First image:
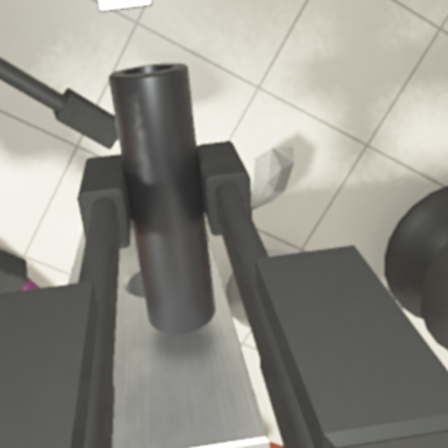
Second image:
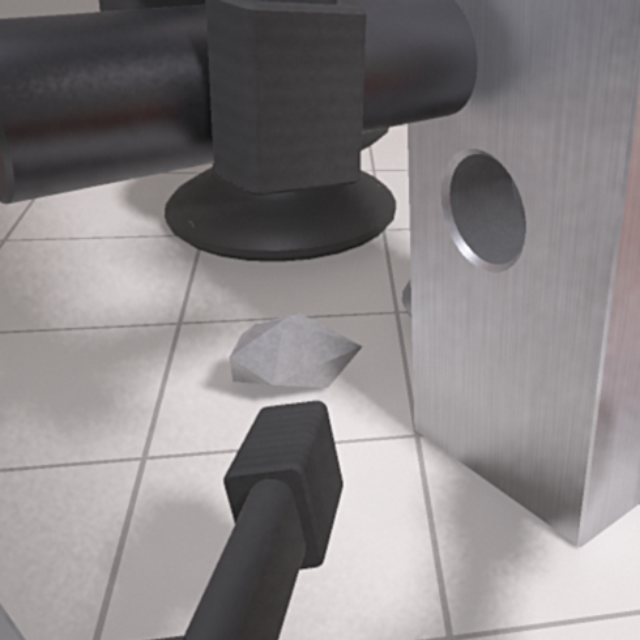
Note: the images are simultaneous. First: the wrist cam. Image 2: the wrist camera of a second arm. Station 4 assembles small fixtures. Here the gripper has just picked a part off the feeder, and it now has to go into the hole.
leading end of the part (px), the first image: (181, 310)
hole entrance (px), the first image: (156, 278)
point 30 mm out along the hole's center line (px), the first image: (144, 194)
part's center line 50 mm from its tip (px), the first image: (157, 138)
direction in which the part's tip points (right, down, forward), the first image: [0.12, 0.95, 0.30]
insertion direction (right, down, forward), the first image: [0.10, 0.95, 0.28]
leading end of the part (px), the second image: (436, 54)
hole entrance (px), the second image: (481, 212)
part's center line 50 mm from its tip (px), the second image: (125, 96)
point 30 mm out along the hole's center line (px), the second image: (338, 258)
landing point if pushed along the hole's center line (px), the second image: (457, 51)
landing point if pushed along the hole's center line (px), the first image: (183, 324)
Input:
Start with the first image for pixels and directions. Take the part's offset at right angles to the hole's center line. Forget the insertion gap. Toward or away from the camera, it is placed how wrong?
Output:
Too much toward the camera
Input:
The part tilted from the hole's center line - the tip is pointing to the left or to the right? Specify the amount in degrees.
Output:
right, 1°
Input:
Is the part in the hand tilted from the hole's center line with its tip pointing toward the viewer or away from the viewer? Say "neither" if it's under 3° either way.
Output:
neither
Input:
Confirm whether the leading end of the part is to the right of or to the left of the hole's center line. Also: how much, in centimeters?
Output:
right, 0.6 cm
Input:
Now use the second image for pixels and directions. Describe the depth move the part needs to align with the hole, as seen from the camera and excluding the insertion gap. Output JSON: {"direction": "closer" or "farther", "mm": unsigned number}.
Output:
{"direction": "farther", "mm": 4}
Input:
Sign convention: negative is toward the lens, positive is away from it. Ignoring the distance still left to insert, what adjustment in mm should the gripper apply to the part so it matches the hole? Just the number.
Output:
4
